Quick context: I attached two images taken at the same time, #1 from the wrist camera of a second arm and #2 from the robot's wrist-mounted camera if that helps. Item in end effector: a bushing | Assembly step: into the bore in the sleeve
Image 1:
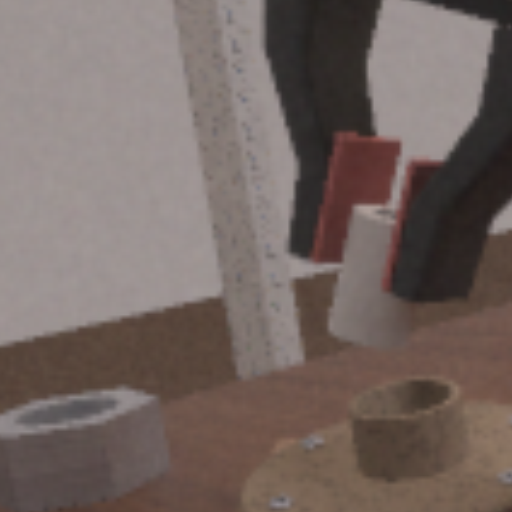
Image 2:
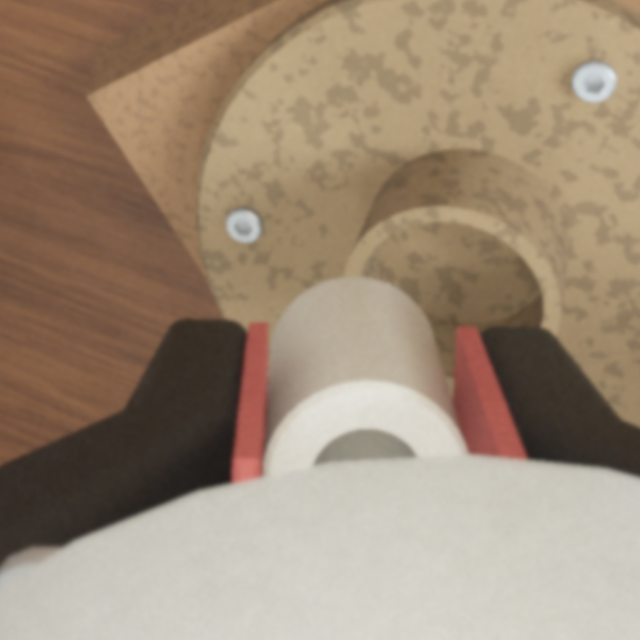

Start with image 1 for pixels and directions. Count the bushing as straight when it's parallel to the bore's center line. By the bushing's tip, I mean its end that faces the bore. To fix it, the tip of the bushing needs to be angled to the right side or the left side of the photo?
It needs to be angled to the right side.

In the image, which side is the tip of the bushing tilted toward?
Left

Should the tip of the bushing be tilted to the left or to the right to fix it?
The tip should be tilted to the right.

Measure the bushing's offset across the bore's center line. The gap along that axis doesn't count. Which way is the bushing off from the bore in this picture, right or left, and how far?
Left, 6 mm

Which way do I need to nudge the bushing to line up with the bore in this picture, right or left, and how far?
Right, 6 mm

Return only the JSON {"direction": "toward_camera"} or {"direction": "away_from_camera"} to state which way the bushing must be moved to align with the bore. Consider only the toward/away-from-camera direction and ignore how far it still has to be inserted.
{"direction": "toward_camera"}

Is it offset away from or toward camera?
Away

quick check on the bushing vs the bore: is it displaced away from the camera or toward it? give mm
away from the camera, 6 mm
